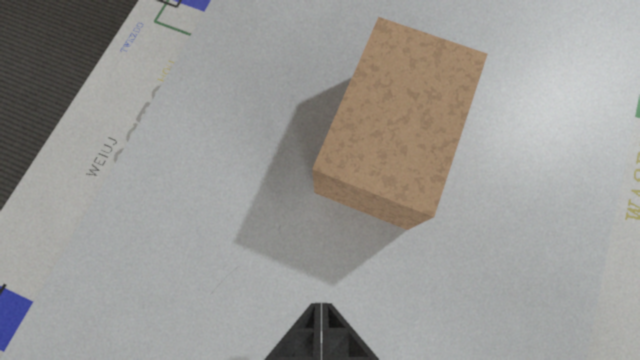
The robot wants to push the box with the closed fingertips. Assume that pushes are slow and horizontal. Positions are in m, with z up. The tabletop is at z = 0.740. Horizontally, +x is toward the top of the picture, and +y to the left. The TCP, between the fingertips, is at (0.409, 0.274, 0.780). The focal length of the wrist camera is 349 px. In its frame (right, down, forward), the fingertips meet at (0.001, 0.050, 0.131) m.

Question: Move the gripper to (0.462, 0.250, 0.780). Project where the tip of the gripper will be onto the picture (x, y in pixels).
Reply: (377, 177)

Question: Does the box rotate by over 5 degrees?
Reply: No.

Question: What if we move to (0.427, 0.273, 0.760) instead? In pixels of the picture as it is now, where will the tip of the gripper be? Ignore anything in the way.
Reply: (322, 265)

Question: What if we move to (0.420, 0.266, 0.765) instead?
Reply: (339, 280)
